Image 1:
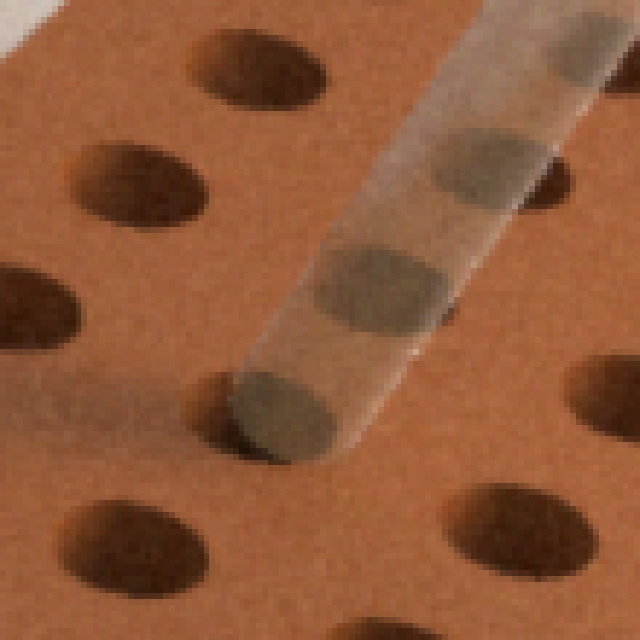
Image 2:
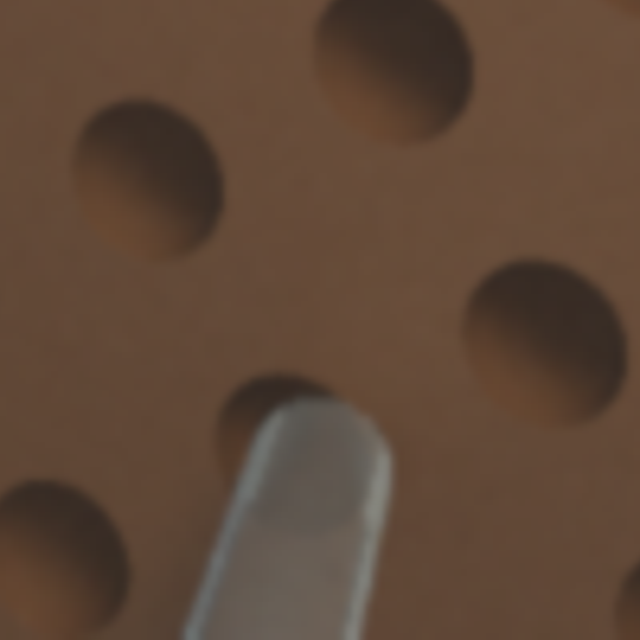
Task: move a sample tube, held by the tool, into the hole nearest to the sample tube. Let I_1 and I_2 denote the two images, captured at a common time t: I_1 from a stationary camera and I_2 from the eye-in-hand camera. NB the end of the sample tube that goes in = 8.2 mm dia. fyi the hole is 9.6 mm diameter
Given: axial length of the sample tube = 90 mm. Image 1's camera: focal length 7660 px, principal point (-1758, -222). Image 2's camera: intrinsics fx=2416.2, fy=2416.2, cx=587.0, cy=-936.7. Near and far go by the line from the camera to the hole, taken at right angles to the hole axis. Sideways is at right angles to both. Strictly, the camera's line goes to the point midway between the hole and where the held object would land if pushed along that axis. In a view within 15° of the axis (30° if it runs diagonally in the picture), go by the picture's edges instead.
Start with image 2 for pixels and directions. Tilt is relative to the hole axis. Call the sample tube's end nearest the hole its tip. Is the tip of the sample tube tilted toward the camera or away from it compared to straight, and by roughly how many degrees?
Away from the camera, 16°
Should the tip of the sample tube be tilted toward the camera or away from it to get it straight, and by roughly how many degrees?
Toward the camera, 16°
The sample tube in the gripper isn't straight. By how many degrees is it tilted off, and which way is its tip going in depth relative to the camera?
16°, tip away from the camera
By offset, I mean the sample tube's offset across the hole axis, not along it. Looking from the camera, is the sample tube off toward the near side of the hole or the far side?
Near side
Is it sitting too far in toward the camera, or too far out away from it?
Too far in toward the camera
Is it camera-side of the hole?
Yes.
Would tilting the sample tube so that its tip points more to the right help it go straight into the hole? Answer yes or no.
yes
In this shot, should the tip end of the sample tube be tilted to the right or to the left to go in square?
It should be tilted to the right.
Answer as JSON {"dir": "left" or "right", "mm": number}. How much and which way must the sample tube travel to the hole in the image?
{"dir": "left", "mm": 2}
